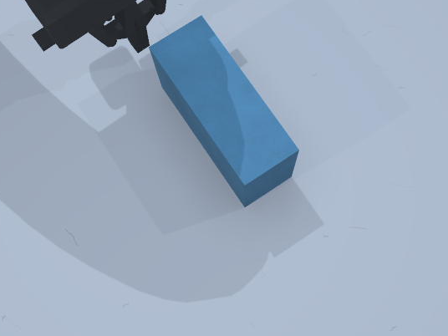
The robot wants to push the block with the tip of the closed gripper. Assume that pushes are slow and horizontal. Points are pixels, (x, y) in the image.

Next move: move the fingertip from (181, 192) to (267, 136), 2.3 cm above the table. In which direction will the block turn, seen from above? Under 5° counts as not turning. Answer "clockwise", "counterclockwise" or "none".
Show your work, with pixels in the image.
In the image, it goes mostly right.
The center of mass is at (224, 115). Projected to the push's height, it's at (224, 120).
The push's line passes below the center of mass.
Pushing right, below the center of mass, turns it counterclockwise.
Answer: counterclockwise
